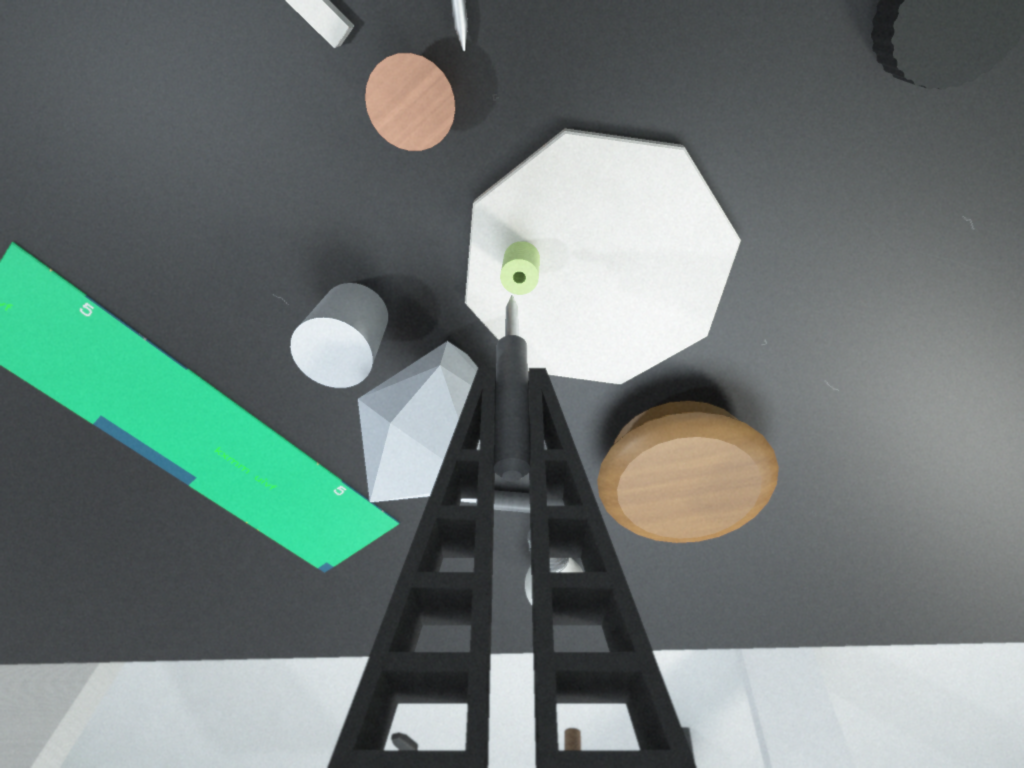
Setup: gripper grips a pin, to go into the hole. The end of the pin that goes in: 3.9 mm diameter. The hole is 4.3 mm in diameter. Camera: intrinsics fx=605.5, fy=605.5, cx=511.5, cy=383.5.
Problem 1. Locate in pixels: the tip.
(512, 295)

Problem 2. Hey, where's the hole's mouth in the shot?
(519, 277)

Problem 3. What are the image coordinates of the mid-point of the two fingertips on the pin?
(511, 385)

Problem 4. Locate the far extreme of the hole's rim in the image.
(518, 283)

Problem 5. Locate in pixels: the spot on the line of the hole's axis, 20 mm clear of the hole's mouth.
(515, 307)

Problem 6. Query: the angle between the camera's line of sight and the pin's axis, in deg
39°

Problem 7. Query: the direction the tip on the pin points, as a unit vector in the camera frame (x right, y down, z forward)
[0.00, -0.74, 0.68]

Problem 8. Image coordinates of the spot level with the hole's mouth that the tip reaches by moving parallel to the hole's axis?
(514, 278)

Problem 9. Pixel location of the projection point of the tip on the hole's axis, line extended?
(516, 294)

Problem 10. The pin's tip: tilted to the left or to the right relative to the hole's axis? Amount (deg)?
Left, 5°

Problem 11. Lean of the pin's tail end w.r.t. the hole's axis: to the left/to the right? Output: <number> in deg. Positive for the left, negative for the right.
-5

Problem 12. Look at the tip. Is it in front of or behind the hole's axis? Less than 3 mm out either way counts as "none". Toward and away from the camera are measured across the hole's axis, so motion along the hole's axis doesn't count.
none

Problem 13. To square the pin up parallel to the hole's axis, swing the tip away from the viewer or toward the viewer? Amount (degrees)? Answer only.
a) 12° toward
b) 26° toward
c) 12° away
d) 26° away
c

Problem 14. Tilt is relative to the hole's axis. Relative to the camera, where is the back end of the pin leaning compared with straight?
Away from the camera
